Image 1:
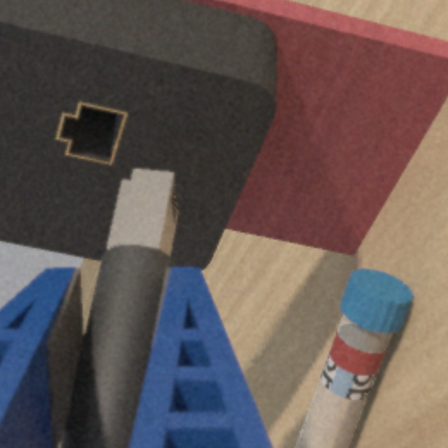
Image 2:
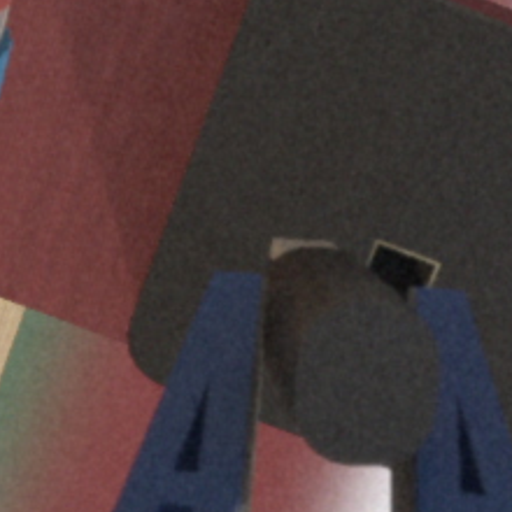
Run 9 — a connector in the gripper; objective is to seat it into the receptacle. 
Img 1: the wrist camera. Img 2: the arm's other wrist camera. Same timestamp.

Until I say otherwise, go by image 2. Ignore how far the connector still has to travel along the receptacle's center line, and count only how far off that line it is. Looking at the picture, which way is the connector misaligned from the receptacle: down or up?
Up
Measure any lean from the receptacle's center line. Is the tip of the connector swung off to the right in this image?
No.
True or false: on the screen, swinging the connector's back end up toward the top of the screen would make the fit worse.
True
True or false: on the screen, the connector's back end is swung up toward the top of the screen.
True
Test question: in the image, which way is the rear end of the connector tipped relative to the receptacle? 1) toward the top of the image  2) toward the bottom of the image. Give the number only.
1
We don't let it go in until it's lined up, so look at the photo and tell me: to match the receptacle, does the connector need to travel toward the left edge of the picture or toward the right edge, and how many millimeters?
Toward the right edge, 10.6 mm
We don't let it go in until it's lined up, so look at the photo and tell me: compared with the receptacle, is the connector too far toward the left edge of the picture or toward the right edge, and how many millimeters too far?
Toward the left edge, 10.6 mm
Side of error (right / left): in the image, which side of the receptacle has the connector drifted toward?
Left
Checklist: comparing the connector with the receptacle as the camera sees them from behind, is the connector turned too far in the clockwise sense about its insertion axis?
No
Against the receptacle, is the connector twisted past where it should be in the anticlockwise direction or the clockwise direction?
anticlockwise
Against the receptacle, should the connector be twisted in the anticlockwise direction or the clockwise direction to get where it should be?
clockwise
